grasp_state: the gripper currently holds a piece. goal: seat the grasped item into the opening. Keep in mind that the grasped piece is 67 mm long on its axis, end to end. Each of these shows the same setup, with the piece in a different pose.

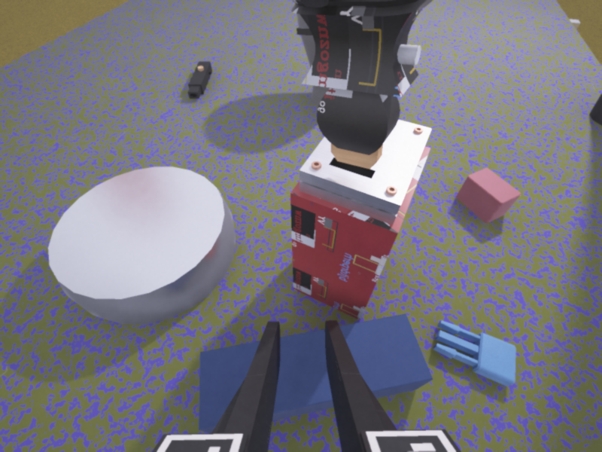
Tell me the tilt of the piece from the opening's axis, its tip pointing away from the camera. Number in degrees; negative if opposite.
-5
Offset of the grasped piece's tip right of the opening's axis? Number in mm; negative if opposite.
1

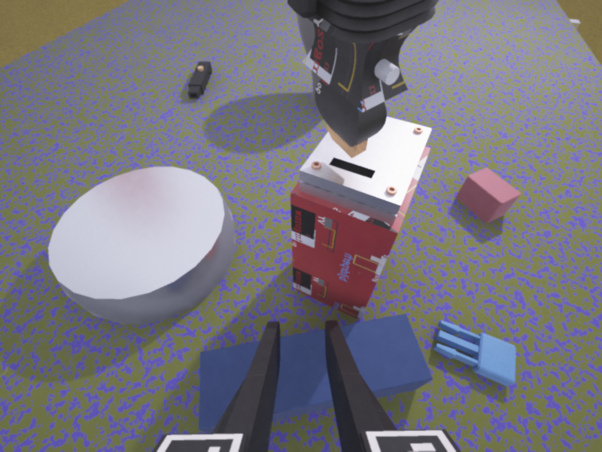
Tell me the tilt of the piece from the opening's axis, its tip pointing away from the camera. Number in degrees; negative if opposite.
7
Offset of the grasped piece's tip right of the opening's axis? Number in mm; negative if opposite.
-4

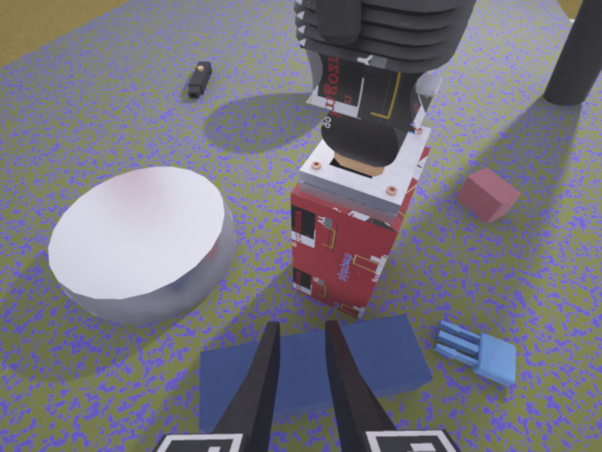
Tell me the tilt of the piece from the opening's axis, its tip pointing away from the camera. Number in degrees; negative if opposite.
10
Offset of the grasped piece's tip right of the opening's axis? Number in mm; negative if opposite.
3

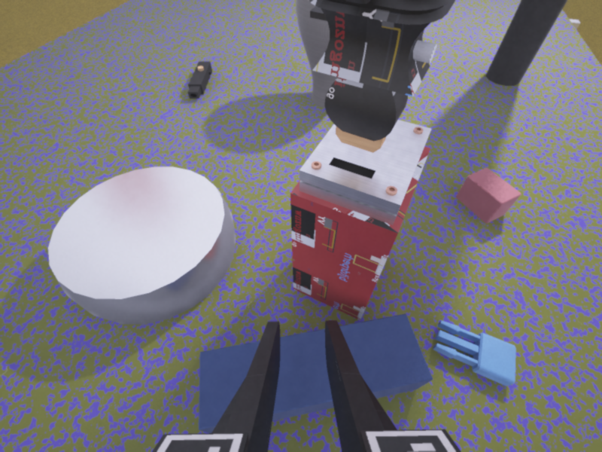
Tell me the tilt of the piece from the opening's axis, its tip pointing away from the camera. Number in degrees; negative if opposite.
5
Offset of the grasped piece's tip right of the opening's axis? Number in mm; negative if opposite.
1

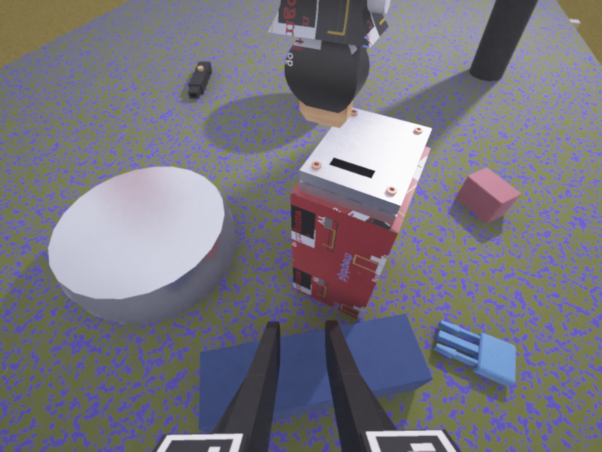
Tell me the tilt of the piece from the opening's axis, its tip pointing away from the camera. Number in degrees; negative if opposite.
-1
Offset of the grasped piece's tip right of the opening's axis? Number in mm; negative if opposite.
-14

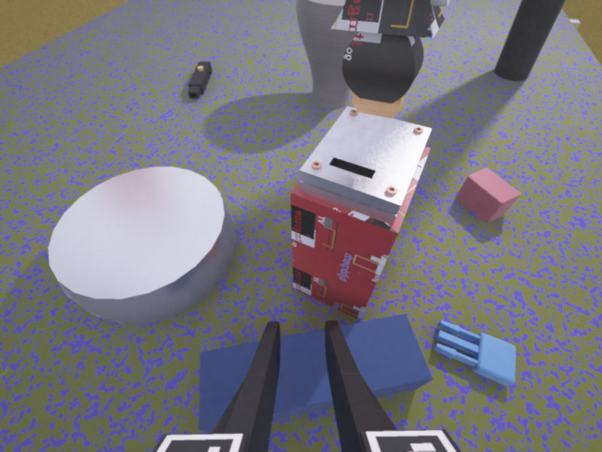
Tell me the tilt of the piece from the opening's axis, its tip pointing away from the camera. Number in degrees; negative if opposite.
-2
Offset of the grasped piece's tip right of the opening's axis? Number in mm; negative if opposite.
5

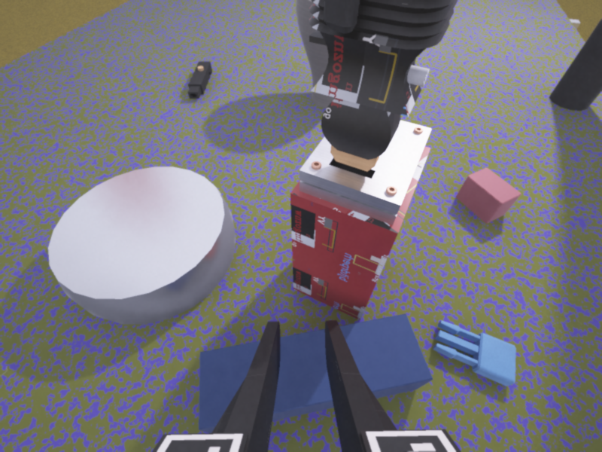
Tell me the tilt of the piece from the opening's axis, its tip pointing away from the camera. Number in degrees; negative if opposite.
0
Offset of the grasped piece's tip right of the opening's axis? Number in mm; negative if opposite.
0

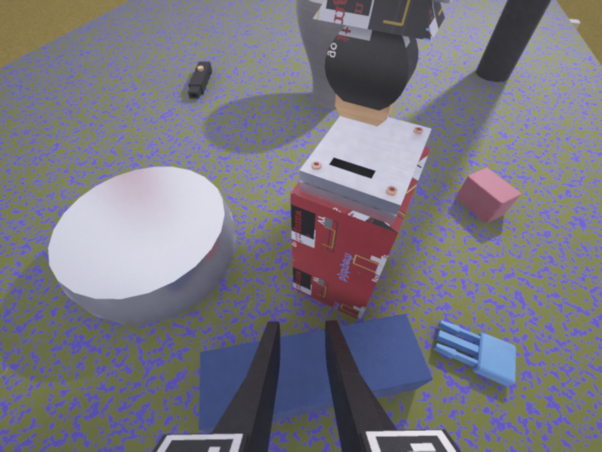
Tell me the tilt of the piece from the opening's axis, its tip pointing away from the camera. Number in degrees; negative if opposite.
0
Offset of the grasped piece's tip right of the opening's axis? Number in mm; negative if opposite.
0
